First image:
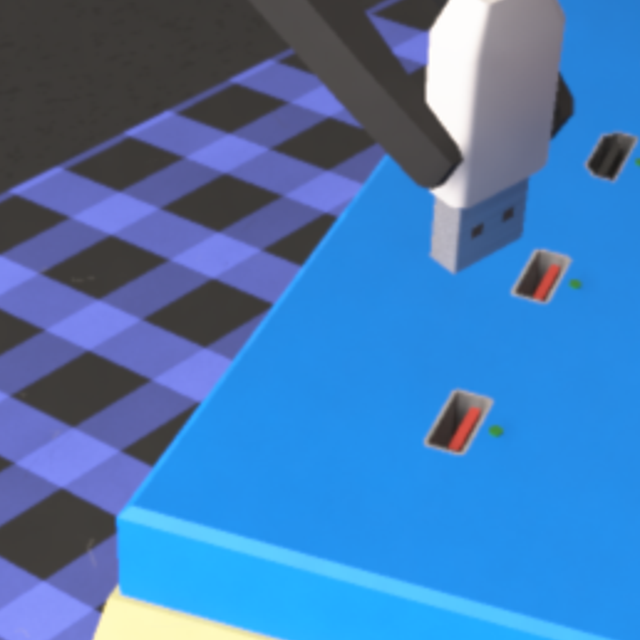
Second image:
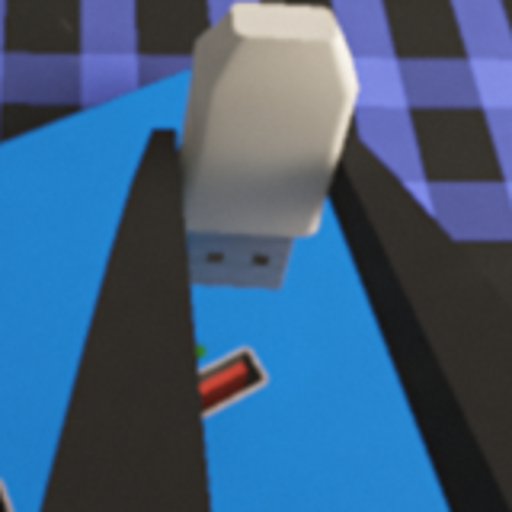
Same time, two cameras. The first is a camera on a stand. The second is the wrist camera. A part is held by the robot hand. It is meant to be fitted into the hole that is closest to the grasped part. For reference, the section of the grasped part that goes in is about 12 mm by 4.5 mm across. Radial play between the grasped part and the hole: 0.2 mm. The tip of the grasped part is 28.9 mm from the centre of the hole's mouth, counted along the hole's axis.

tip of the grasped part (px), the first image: [476, 247]
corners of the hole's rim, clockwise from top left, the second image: [170, 389], [246, 349], [265, 379], [188, 422]
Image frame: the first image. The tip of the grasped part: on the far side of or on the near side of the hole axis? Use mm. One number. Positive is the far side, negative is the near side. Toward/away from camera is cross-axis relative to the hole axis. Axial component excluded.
0.0
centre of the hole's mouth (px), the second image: [218, 384]
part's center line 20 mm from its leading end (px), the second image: [254, 160]
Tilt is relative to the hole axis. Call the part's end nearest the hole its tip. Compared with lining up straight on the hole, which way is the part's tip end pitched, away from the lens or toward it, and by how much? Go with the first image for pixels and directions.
Away from the lens, 6.5°
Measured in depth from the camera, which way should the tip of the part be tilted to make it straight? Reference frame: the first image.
Toward the camera
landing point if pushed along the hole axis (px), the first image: [459, 421]
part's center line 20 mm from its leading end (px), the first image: [489, 122]
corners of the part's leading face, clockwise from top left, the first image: [429, 256], [498, 219], [523, 238], [454, 276]
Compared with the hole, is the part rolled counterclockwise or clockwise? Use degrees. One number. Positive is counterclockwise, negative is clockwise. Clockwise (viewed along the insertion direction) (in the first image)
-27.4
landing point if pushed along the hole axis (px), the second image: [218, 384]
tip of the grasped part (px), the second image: [229, 271]
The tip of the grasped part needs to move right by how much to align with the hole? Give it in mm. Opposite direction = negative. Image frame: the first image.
-0.1
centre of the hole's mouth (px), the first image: [458, 421]
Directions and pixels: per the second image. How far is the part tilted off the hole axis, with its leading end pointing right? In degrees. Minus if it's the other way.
-4.0
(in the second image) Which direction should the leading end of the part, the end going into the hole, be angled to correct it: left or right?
right
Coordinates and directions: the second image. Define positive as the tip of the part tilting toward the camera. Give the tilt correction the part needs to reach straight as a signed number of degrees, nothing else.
-5.1
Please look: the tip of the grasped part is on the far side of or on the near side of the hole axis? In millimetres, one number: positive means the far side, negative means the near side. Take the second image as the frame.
0.0
